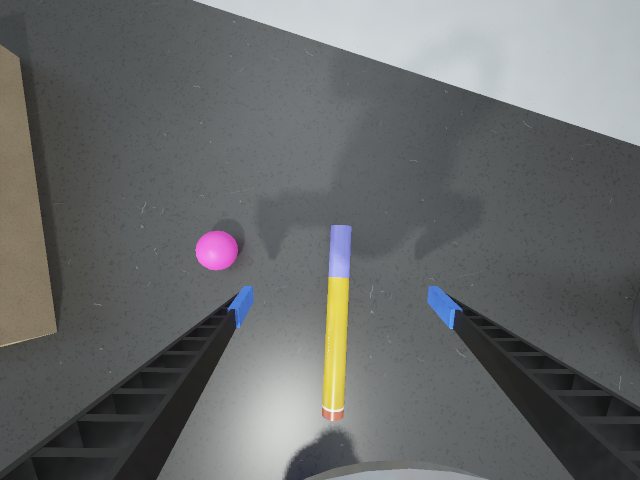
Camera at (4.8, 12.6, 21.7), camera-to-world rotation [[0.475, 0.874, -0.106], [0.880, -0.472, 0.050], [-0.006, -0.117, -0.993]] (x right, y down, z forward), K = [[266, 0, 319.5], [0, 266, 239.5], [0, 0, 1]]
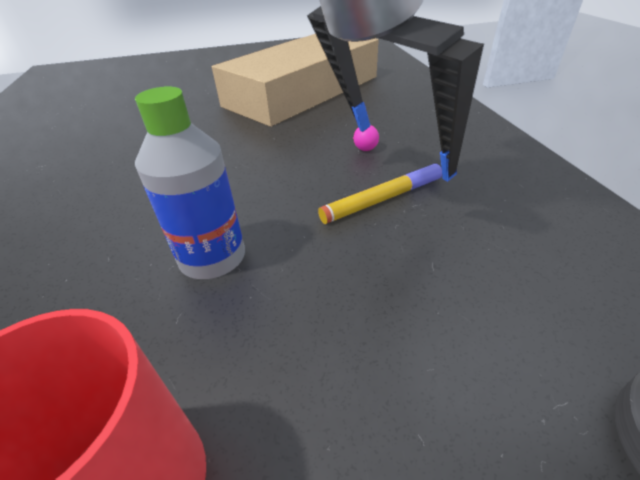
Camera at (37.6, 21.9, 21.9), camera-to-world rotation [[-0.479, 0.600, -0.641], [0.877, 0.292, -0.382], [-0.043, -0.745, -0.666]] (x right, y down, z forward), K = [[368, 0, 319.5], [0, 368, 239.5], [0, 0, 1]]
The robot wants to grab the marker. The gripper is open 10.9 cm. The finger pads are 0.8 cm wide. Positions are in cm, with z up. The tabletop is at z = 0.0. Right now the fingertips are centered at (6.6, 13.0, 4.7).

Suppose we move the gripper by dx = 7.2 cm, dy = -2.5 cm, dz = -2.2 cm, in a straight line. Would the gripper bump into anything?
No

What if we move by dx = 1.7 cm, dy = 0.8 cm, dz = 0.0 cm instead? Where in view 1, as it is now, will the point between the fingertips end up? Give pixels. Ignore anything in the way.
(364, 312)

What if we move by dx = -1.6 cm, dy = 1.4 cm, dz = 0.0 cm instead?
(346, 261)

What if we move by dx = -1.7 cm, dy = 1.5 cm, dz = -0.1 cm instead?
(347, 258)

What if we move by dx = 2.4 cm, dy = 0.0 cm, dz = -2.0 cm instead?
(355, 322)

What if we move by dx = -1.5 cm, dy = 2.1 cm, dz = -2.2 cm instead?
(353, 259)

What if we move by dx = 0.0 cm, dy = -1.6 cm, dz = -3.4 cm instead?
(318, 300)

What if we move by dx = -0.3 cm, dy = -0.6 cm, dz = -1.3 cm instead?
(329, 292)

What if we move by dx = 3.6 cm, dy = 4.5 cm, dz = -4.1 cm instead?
(409, 303)
